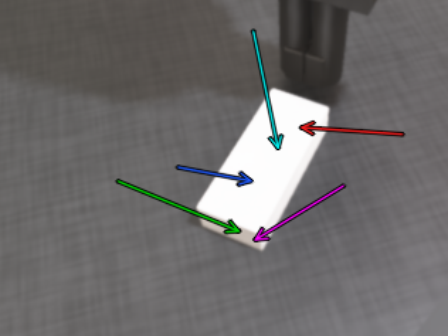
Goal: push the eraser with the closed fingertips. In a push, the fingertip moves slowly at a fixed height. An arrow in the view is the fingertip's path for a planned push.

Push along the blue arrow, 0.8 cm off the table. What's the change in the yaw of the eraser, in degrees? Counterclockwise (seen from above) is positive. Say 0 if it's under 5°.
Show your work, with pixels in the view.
The push goes from (178, 167) to (250, 180).
In the view, it goes mostly right.
The center of mass is at (267, 164).
The push's line passes below the center of mass.
Pushing right, below the center of mass, turns it counterclockwise.
Answer: 35
